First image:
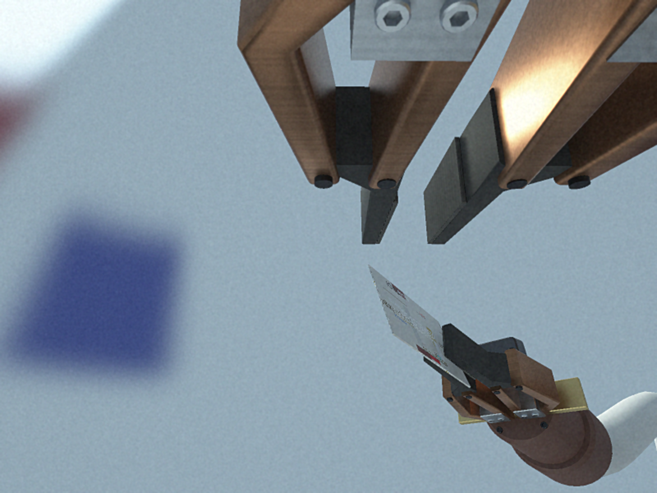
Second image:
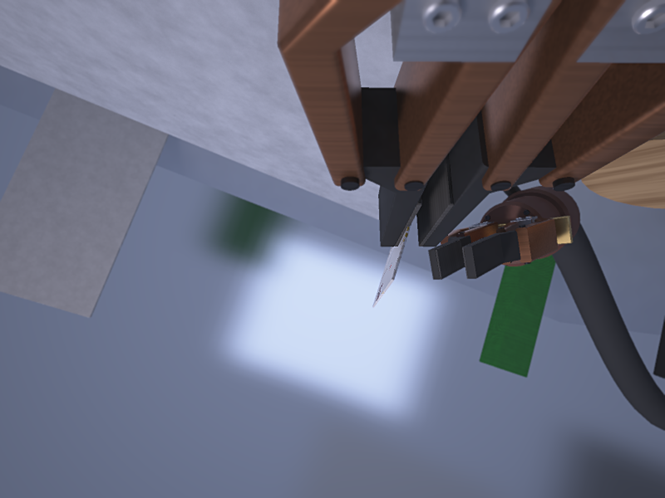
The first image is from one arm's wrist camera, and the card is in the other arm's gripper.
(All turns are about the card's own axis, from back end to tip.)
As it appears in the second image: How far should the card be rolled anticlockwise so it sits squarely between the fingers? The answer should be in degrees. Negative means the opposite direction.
19
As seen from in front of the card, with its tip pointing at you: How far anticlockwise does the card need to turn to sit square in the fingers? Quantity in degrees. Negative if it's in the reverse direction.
-19
